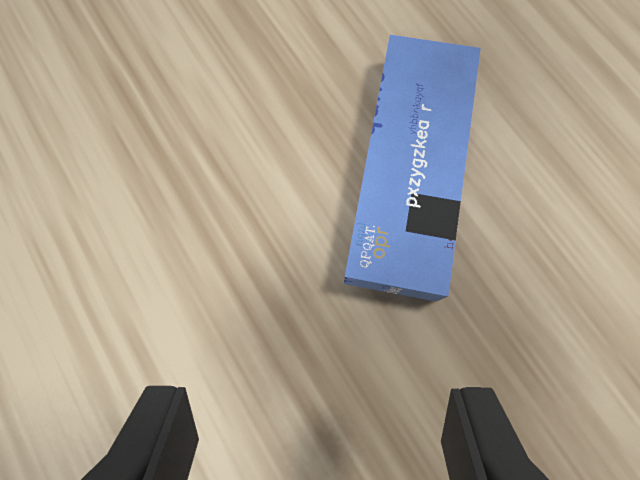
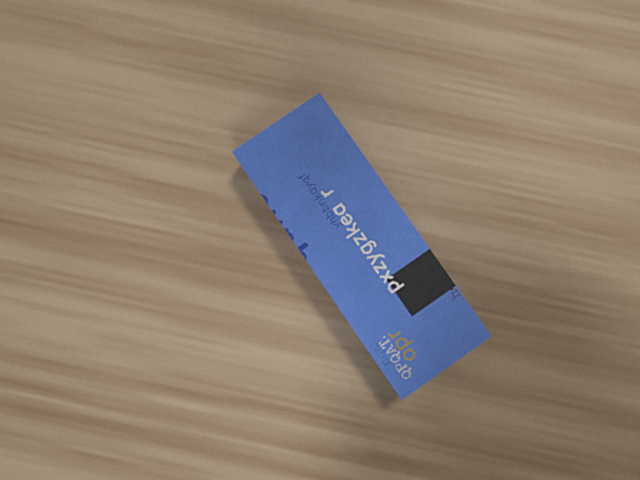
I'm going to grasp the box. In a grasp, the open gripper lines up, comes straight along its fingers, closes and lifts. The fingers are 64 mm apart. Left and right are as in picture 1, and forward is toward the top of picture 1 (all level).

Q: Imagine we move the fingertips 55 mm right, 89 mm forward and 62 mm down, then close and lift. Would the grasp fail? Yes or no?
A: Yes

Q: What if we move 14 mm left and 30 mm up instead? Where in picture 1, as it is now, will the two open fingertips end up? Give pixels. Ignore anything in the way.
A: (71, 436) and (408, 438)

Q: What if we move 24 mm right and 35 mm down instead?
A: (296, 399) and (491, 400)

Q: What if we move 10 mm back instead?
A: (190, 455) and (447, 457)

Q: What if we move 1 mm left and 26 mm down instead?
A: (215, 400) and (419, 402)

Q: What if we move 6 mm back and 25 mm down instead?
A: (216, 423) and (426, 424)

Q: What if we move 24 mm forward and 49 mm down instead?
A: (237, 327) and (408, 327)
